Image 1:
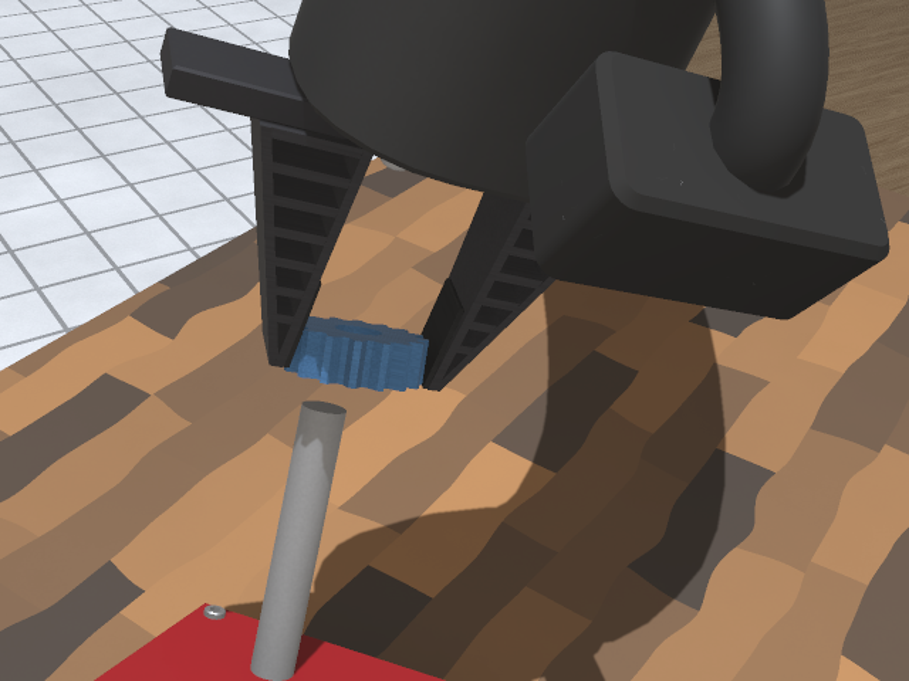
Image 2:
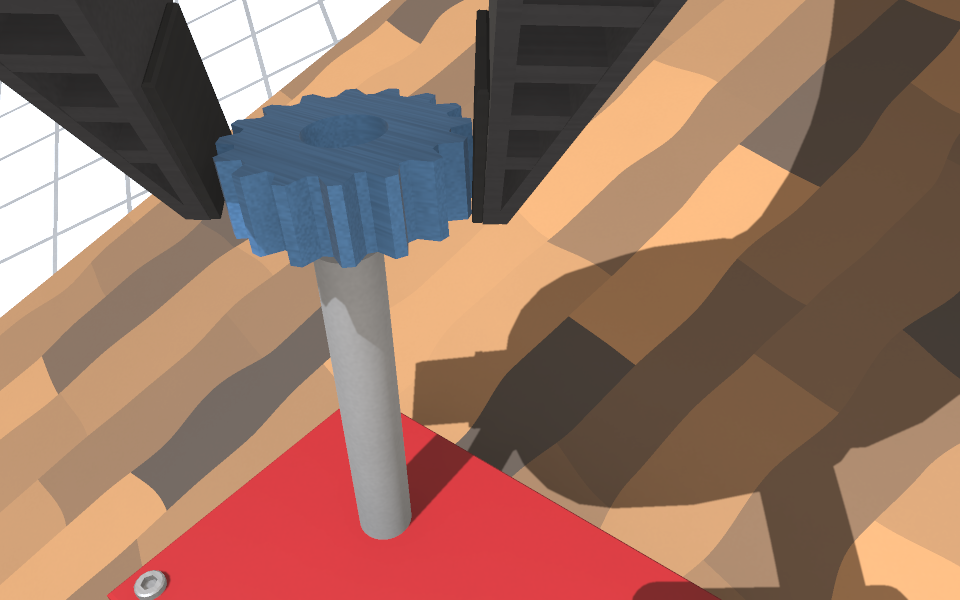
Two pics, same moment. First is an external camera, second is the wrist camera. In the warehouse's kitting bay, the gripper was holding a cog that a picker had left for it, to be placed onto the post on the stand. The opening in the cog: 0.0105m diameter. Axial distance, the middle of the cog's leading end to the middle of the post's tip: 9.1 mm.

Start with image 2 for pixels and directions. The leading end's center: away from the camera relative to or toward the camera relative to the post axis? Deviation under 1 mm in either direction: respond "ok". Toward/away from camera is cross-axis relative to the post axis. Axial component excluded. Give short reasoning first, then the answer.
Image 2: leading end at (356, 204), post at (346, 243)
Image 1: leading end at (351, 374), post at (324, 407)
Let g be the gap along the axis, d the offset away from image 2's camera, and s the offset to the right in image 2
s ≈ 1.9 mm
In image 2 it looks 4.8 mm out along the axis: 0.85 g + 0.53 d - 0.01 s = 4.8
In image 1 it looks 4.4 mm across the axis (right is positive): -0.5 d + 0.86 s = 4.4
Solving: g = 9.1 mm, d = -5.5 mm
So: Toward
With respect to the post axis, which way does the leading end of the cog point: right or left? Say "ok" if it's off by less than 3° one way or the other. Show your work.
Leading end at (356, 204)
10 mm back along its center line: (343, 128)
If it were straight, that would be at (346, 129)
The difference has a component of 2.7 px left
At about 8.6 px/mm, that's 2.7 / 8.6 = 0.3 mm
Its tail end leans asin(0.3 / 10) = 2° that way, so its leading end points right
So: ok
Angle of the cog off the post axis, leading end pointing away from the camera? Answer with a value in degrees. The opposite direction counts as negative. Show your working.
Leading end at (356, 204)
10 mm back along its center line: (343, 128)
If it were straight, that would be at (346, 129)
The difference has a component of 1.7 px away from the camera
At about 3.45 px/mm, that's 1.7 / 3.45 = 0.5 mm
Its tail end leans asin(0.5 / 10) = 3° that way, so its leading end points toward the camera
So: -3
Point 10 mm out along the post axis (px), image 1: (333, 363)
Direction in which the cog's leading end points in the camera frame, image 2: [0.05, 0.82, 0.57]
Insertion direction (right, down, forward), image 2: [0.01, 0.80, 0.60]
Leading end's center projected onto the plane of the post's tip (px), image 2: (363, 264)
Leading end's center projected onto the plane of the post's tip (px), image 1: (343, 415)
